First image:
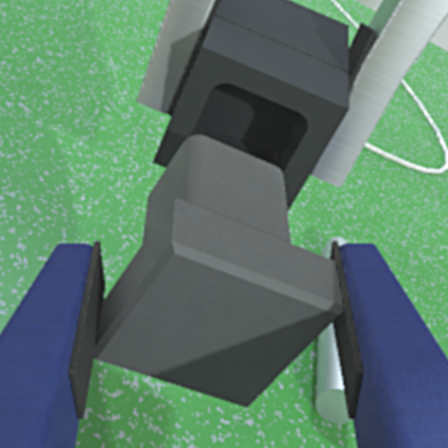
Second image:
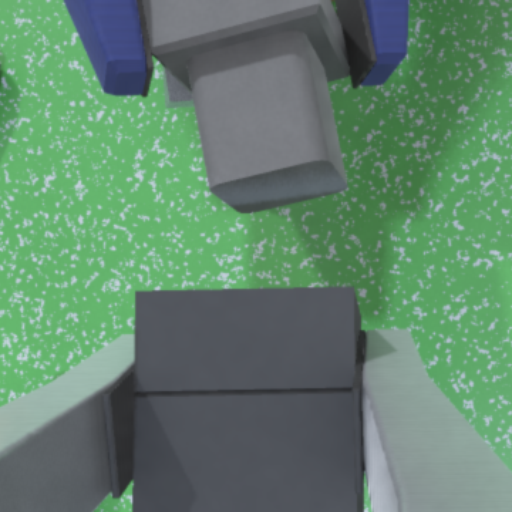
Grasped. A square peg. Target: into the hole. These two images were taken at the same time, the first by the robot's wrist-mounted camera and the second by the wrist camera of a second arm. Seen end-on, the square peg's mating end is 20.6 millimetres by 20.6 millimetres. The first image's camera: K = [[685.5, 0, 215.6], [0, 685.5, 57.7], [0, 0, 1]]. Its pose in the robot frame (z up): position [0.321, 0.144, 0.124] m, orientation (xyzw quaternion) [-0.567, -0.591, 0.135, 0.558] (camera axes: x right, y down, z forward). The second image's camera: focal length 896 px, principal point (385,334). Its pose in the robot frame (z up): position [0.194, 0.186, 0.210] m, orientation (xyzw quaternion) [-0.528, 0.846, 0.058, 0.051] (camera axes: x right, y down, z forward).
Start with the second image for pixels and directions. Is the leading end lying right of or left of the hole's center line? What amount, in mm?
3.7 mm right

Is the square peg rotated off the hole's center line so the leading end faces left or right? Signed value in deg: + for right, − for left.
10

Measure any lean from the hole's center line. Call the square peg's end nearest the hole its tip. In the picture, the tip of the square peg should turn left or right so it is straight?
left

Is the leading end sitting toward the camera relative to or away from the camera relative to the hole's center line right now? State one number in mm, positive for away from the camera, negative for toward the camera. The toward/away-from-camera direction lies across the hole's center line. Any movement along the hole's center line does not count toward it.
-0.6

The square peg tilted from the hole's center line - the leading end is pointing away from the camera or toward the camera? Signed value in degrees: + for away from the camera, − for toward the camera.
-2

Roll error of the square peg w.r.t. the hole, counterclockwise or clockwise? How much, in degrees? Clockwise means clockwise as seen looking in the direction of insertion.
8° clockwise

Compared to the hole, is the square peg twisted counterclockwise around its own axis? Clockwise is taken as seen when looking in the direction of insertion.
no

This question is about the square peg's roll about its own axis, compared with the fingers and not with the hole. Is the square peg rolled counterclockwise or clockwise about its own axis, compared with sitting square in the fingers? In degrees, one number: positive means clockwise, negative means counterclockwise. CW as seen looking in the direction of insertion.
29
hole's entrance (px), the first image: (245,137)
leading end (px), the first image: (214,188)
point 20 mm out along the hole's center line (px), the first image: (232,196)
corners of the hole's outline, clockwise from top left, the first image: (217,77), (314,118), (272,192), (181,154)
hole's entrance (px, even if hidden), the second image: (260,304)
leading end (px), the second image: (281,188)
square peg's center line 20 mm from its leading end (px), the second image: (260,78)
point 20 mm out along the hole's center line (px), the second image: (259,189)
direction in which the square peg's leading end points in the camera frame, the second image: [0.20, 0.97, -0.12]
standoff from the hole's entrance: 20.0 mm
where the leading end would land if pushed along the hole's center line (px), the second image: (282,304)
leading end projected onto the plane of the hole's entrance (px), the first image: (229,130)

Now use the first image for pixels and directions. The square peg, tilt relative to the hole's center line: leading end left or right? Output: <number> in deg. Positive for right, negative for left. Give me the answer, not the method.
-10

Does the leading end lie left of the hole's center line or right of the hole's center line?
left
